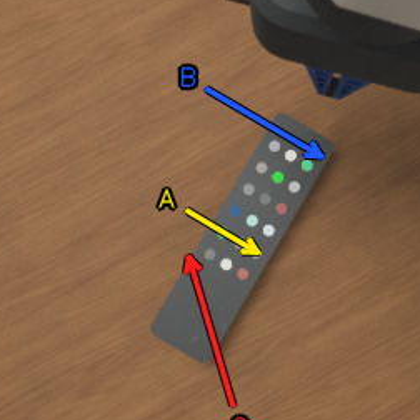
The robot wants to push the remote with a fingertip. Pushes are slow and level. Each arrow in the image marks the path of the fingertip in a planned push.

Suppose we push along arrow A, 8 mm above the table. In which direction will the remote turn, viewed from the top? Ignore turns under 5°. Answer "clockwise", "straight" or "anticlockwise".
anticlockwise
